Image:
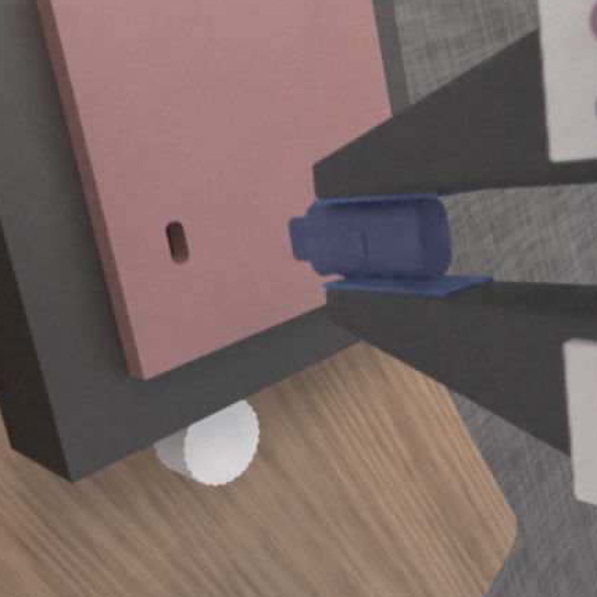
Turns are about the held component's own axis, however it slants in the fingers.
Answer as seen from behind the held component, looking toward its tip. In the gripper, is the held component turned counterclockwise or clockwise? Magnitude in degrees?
counterclockwise, 4 degrees
